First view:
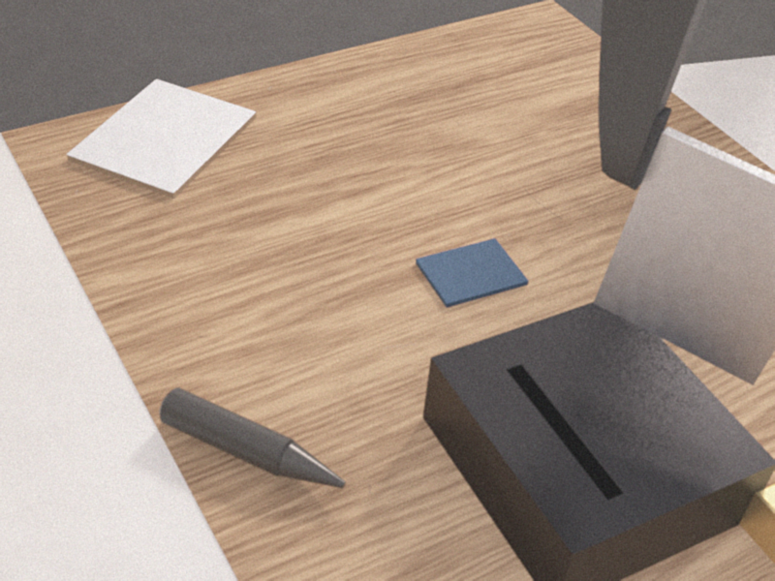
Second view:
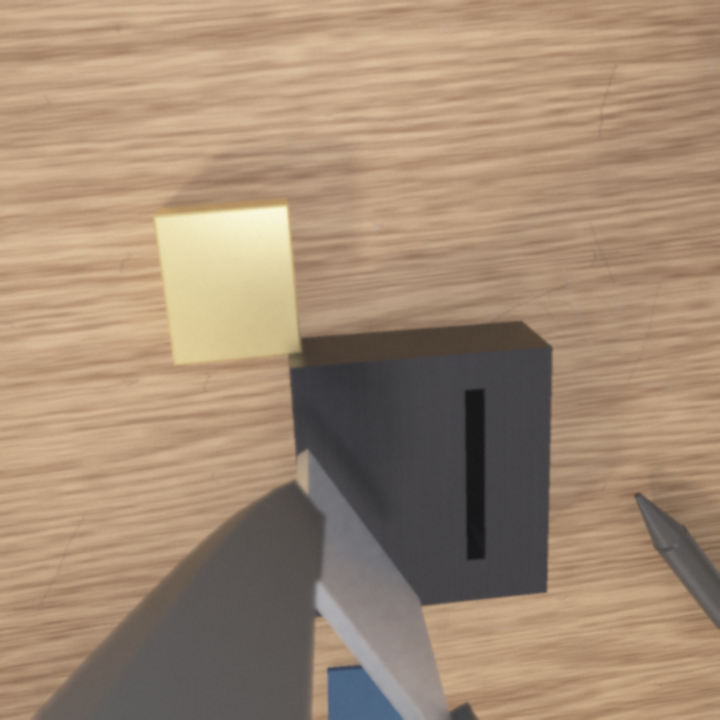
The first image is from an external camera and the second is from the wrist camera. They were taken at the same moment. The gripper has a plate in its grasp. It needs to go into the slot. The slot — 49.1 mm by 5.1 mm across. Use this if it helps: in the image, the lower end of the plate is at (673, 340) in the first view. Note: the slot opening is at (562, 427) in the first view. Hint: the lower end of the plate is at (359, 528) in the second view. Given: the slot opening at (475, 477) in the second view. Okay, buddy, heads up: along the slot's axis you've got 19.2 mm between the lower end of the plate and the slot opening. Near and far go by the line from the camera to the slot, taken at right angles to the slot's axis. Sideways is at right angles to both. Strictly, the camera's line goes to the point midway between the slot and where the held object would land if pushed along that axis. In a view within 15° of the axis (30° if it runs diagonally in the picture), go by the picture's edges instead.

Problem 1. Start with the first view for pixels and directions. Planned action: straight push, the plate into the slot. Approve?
No. Swing the plate's rear end 4.9 deg to the left, pivoting on its leading end. Roll it 31.2 deg clockwise, as seen from its rear end. Move the plate 20.9 mm to the left and 25.5 mm toward the viewer. Then slide it straight in.
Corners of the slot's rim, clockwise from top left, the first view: (506, 369), (521, 363), (623, 492), (607, 499)
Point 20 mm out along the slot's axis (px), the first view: (575, 378)
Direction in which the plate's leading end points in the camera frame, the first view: [-0.14, 0.68, 0.72]
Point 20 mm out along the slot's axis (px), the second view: (495, 513)
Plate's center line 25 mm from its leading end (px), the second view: (367, 578)
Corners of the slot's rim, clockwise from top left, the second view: (465, 390), (484, 388), (485, 558), (467, 560)
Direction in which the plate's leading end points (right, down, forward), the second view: [-0.06, -0.22, 0.97]
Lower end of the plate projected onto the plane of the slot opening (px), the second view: (351, 492)
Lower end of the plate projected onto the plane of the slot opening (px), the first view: (656, 387)
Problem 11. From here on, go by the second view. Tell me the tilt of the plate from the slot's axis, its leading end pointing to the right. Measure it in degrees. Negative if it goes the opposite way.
0.9
